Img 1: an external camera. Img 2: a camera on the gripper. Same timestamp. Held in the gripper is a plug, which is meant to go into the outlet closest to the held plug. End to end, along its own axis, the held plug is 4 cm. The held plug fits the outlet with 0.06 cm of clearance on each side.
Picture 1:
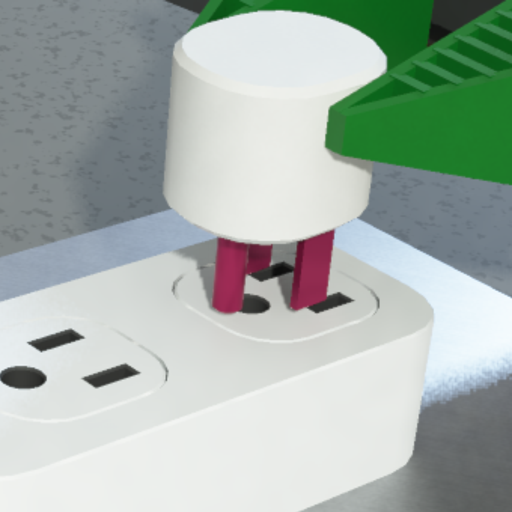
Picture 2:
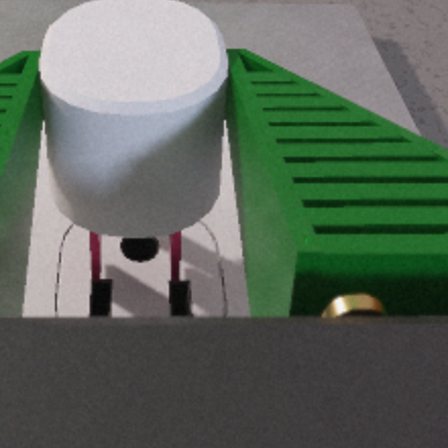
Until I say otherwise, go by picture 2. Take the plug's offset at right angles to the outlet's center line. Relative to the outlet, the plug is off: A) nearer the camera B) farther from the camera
B

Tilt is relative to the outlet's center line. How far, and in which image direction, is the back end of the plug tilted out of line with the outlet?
2° to the left

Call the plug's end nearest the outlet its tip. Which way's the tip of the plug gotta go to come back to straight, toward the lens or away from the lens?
Away

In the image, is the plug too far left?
Yes

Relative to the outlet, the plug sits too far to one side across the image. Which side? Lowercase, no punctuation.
left
